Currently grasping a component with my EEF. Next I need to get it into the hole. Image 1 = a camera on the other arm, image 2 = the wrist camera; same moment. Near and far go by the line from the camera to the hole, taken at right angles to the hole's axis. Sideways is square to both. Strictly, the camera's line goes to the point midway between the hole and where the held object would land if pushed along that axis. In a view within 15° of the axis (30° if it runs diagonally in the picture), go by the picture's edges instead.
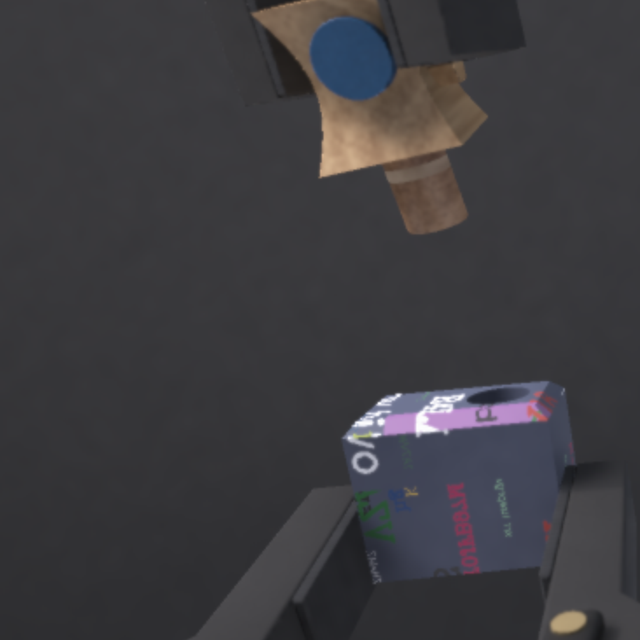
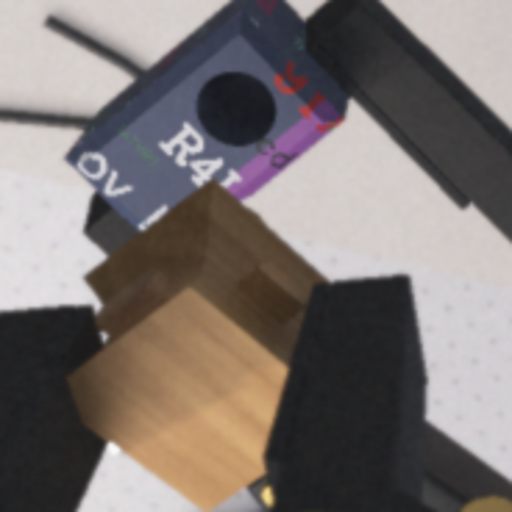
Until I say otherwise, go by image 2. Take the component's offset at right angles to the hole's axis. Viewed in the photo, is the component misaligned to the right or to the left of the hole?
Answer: Right
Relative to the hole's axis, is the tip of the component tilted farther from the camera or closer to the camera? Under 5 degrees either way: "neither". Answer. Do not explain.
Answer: closer
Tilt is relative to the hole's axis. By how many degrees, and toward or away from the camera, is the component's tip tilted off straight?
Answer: 11 degrees, toward the camera.
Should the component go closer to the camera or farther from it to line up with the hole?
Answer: Closer
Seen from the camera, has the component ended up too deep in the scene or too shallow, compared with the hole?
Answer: Too deep
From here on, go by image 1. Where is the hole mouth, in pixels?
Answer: x=498, y=395
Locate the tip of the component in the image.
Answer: x=438, y=224
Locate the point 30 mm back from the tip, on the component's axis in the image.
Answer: x=363, y=23
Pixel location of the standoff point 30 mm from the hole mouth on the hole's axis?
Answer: x=468, y=220
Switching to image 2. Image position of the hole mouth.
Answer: x=236, y=109
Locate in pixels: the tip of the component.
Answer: x=230, y=233
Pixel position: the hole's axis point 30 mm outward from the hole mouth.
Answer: x=206, y=174
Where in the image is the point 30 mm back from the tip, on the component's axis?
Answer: x=203, y=380
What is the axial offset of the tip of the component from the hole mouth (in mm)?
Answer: 30.3 mm
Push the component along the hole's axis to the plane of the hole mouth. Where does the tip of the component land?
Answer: x=257, y=160
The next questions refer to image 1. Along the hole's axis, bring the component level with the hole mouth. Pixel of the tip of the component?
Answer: x=471, y=408
